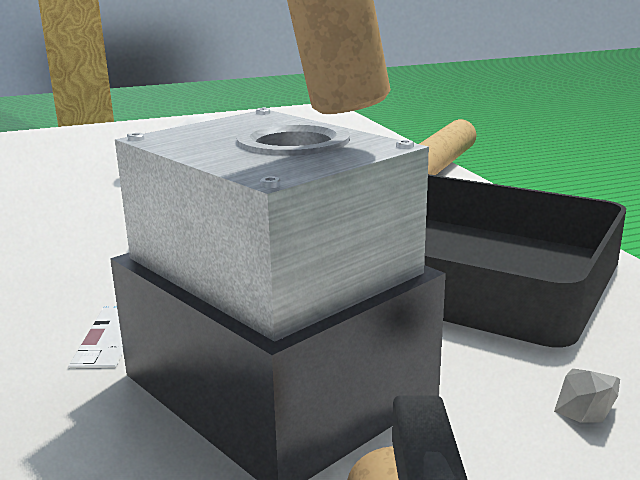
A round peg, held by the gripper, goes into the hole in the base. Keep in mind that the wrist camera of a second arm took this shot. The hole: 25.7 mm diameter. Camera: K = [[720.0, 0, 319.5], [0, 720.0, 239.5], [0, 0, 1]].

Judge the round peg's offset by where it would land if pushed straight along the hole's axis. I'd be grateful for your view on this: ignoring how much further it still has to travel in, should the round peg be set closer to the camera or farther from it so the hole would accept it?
farther

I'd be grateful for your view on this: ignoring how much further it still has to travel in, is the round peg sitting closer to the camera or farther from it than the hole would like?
closer

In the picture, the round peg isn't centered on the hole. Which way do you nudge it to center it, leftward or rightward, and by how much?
Leftward, 19.5 mm

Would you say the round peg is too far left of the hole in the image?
No
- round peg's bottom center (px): [352, 104]
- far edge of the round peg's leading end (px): [350, 98]
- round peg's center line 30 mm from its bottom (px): [331, 7]
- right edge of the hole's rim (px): [330, 134]
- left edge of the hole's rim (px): [255, 135]
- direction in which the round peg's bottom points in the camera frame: [0.22, 0.91, 0.36]
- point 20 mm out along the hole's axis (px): [291, 75]
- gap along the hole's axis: 12.9 mm
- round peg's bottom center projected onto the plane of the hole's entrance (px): [352, 143]
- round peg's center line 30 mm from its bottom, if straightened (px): [351, 4]
